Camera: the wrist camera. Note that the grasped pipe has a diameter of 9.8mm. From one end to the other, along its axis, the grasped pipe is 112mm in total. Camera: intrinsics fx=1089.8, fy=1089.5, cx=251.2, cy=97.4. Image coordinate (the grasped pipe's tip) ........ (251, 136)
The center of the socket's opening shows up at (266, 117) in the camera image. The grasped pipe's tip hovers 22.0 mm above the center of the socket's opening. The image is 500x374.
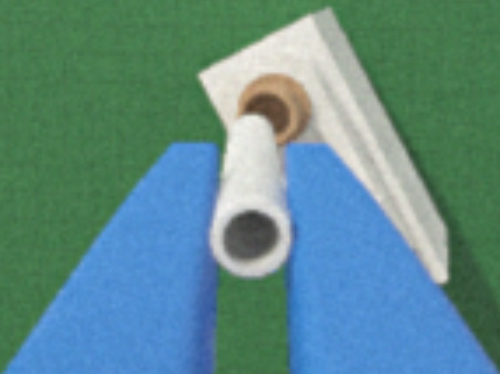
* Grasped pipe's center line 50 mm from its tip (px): (251, 167)
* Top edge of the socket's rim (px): (266, 92)
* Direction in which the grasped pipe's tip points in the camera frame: [0.00, -0.08, 1.00]
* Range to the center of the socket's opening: 26.6 cm
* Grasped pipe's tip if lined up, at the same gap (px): (251, 130)
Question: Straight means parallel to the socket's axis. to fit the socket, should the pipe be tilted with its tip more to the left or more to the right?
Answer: right
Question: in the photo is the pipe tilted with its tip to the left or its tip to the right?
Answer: left
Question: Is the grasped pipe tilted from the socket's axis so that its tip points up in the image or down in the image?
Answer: Down
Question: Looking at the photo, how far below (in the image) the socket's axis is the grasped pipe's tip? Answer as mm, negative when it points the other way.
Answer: 1.4
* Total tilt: 10°
